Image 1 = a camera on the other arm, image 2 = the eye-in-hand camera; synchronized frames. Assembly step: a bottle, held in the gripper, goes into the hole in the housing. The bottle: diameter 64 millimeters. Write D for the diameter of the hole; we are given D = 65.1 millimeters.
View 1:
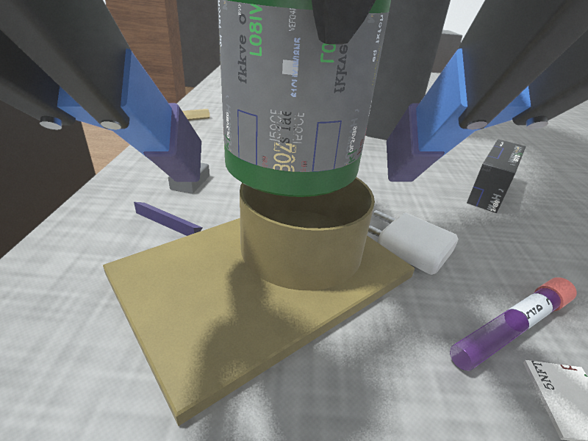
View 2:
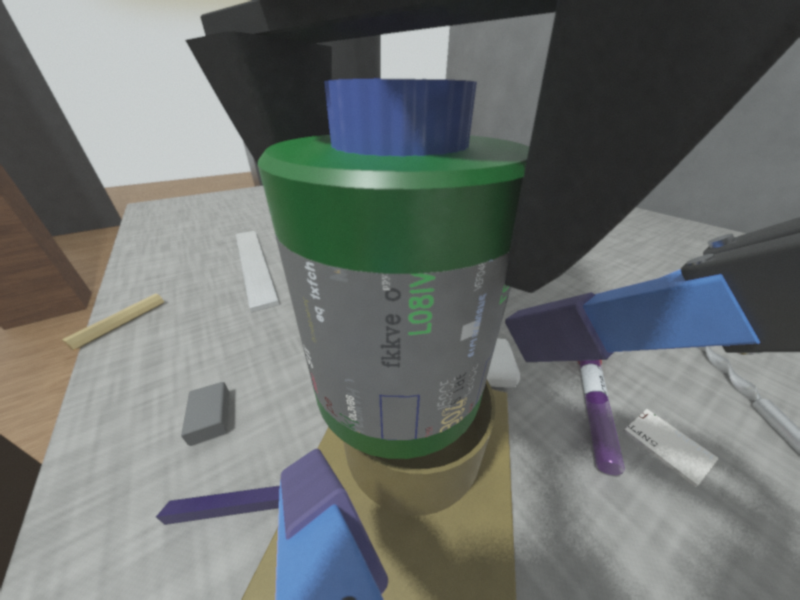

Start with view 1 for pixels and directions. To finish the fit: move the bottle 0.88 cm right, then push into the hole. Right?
Yes. It's already straight, so go ahead.

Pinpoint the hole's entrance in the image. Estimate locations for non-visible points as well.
(307, 190)

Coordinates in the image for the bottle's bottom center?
(291, 165)

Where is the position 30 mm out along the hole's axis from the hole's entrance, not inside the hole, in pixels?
(313, 134)

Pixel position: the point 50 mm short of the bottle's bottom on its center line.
(300, 53)

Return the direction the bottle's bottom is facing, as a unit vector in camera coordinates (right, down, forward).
[-0.07, 0.82, 0.56]

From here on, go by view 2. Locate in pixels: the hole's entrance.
(415, 390)

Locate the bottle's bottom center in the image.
(398, 379)

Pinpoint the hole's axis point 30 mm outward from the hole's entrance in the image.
(418, 340)

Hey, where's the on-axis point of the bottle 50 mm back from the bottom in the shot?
(399, 270)

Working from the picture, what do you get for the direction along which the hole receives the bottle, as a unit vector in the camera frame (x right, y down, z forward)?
[0.00, 0.83, 0.56]

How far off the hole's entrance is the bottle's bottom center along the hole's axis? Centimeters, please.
1.31 cm

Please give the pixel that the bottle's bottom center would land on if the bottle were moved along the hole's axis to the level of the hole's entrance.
(397, 399)

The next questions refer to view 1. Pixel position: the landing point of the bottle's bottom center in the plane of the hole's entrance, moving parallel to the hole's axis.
(290, 189)

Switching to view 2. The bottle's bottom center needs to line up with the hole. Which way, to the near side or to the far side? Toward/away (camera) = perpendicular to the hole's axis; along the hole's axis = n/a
far side

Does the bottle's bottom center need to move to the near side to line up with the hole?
no
